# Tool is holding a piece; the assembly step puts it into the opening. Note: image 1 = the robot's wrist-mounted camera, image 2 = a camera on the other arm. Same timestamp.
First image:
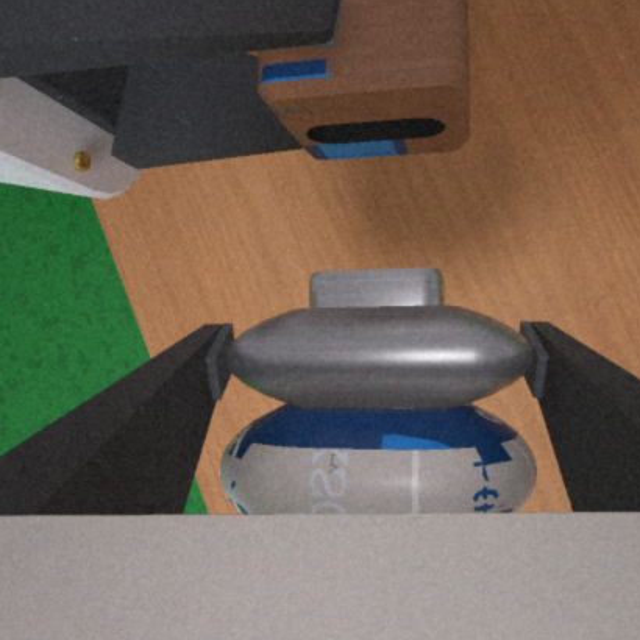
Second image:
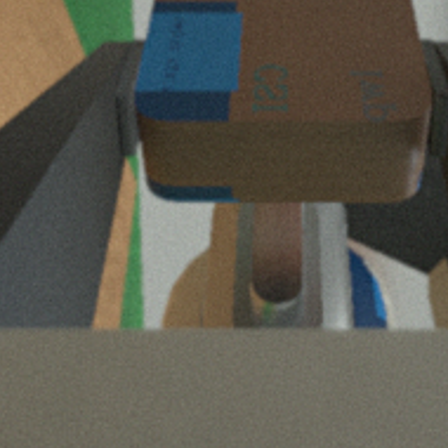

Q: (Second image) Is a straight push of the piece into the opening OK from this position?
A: Yes. It's lined up and straight, so push it straight in.
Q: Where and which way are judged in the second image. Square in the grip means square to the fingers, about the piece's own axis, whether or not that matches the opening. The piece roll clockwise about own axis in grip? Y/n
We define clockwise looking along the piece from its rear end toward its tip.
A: no
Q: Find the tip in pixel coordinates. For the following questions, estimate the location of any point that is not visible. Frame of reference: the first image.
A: [375, 272]
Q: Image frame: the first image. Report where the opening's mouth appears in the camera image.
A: [374, 131]
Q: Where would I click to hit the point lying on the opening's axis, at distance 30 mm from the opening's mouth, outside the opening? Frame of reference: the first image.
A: [376, 282]
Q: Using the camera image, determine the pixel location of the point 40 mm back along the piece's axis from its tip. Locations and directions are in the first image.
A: [377, 482]
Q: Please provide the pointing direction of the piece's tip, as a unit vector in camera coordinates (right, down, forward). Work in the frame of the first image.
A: [-0.01, -1.00, 0.07]
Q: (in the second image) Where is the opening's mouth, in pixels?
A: [273, 114]
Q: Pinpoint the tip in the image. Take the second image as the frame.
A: [277, 237]
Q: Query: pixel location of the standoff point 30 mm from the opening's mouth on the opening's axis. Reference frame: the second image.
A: [274, 245]
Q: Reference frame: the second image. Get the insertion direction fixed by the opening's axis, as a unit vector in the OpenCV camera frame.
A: [0.00, -0.79, -0.61]
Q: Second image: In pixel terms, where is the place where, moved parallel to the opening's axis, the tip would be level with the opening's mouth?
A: [277, 113]
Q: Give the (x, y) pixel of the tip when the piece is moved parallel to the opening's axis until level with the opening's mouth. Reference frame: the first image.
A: [374, 130]
